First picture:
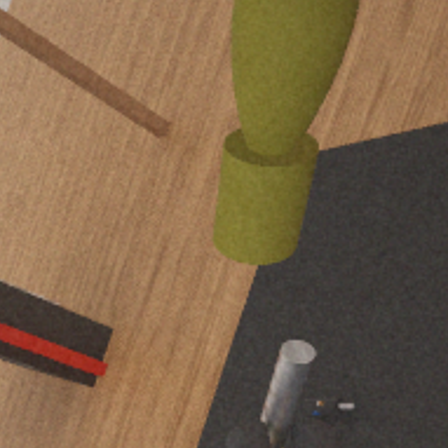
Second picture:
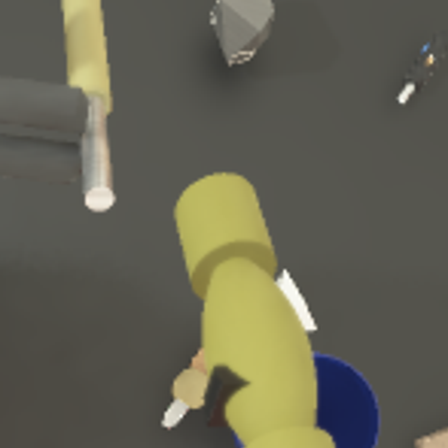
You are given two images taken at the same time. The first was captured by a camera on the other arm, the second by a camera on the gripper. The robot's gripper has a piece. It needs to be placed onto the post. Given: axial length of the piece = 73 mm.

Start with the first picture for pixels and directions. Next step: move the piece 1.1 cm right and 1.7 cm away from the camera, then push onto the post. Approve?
Not yet. That move goes the wrong way. Swing the piece's rear end 2° toward the camera, pivoting on its leading end. Shift the piece 1.1 cm right and 1.7 cm toward the camera. Then guide it straight on.
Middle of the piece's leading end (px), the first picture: (254, 241)
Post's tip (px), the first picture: (298, 351)
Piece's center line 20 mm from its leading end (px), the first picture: (274, 125)
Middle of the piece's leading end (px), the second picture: (214, 206)
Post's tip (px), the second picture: (99, 198)
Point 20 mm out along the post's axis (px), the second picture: (106, 276)
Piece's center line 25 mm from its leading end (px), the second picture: (243, 308)
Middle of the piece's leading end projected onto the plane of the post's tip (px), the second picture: (209, 180)
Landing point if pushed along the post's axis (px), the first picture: (247, 274)
